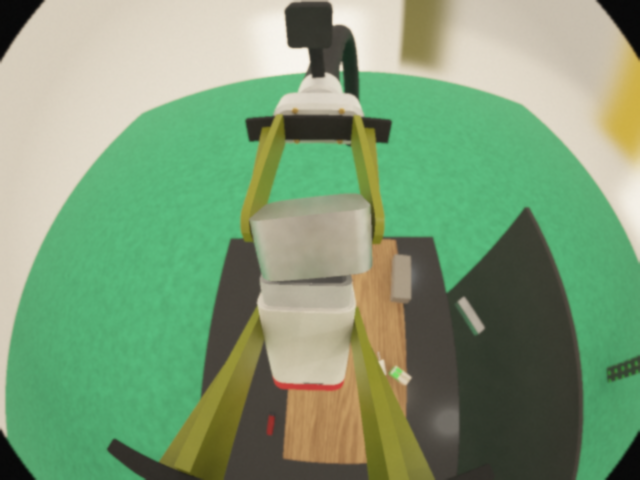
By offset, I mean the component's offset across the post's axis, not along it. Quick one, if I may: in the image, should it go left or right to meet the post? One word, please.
left
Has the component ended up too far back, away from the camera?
No
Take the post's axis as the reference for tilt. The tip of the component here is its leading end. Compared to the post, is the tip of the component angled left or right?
Right.
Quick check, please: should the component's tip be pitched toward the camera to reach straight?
No
